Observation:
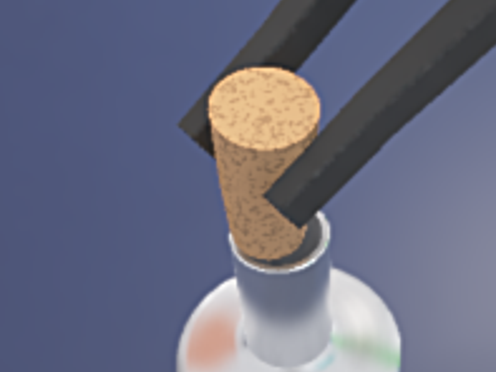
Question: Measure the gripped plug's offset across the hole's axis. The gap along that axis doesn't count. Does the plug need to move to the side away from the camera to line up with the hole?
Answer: Yes

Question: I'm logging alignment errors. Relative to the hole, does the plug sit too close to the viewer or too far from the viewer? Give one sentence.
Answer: It sits too close to the viewer.

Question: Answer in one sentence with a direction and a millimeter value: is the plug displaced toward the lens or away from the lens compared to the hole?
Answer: It is displaced 2.1 mm toward the lens.

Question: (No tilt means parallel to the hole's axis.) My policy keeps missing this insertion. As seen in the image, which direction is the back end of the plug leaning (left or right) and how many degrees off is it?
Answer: Right, 2.6 degrees

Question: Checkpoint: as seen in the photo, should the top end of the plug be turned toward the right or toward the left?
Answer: left

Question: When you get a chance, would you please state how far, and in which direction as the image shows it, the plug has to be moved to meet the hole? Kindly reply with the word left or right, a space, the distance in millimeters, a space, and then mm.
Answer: right 2.8 mm

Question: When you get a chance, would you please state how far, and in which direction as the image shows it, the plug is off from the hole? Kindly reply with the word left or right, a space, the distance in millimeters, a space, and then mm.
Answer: left 2.8 mm

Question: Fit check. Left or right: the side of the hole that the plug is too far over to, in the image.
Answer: Left

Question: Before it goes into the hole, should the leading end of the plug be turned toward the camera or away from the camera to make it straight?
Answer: toward

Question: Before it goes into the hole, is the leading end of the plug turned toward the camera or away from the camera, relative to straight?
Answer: away

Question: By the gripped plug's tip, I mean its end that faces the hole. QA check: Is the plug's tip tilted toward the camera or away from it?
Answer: The tip is tilted 6.1° away from the camera.
